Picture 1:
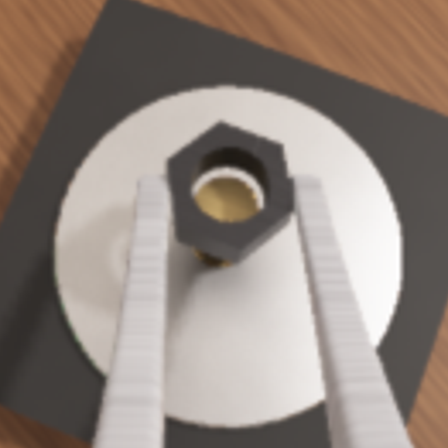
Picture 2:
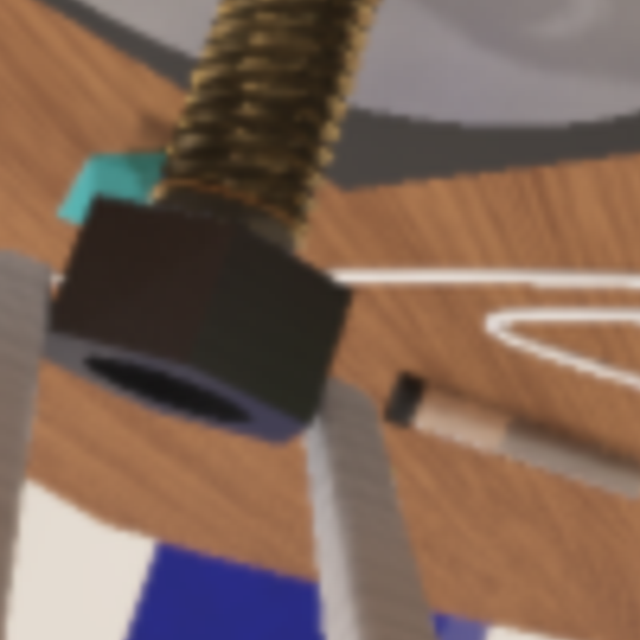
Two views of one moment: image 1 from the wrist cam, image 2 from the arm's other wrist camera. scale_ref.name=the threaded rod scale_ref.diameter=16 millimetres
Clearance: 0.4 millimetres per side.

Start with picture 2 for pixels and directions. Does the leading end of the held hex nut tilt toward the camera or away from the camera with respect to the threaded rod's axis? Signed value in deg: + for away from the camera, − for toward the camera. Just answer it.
-2

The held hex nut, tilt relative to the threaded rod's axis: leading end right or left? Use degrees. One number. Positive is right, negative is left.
1
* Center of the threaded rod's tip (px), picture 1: [226, 206]
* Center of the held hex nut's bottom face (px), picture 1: [226, 202]
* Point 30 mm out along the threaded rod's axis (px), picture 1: [233, 167]
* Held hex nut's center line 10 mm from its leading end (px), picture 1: [229, 189]
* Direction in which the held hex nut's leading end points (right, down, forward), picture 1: [-0.03, 0.30, 0.95]
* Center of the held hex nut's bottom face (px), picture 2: [214, 258]
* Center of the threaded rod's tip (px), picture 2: [225, 225]
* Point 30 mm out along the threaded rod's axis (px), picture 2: [125, 521]
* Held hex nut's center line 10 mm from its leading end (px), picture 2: [180, 355]
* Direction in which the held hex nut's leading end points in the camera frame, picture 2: [0.33, -0.91, 0.26]
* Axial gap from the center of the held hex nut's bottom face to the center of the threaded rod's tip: 0.34 cm
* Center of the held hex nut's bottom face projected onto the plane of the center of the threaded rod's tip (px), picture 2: [225, 225]
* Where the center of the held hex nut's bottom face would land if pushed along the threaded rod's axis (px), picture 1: [226, 206]

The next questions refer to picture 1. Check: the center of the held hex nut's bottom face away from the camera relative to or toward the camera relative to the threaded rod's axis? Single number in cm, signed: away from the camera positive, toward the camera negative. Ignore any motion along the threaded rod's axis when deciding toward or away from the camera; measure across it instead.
0.00
